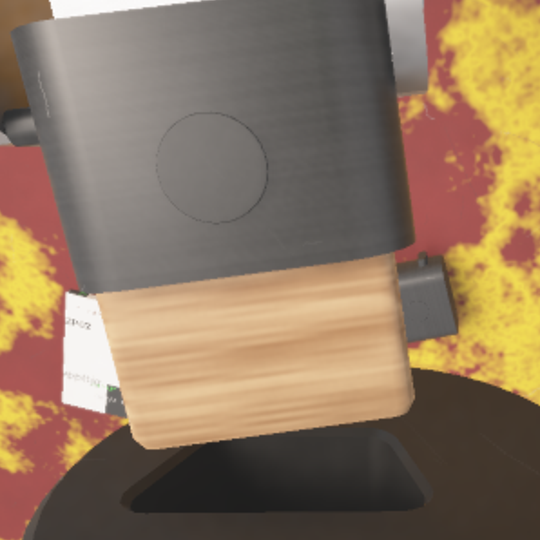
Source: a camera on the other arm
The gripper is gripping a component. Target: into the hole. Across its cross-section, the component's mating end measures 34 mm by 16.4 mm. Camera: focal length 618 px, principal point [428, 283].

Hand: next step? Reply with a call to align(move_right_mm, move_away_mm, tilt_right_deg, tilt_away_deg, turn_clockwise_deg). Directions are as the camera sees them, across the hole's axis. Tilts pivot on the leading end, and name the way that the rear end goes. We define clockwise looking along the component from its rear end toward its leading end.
align(0.0, 0.0, 8, -3, 0)
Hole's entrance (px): [289, 464]
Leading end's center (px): [286, 405]
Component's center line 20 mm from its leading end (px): [257, 256]
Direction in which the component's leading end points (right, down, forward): [0.12, 0.96, 0.24]
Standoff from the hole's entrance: 8.8 mm
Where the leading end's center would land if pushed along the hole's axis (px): [289, 464]
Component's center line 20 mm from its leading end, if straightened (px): [281, 256]
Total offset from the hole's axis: 0.0 mm
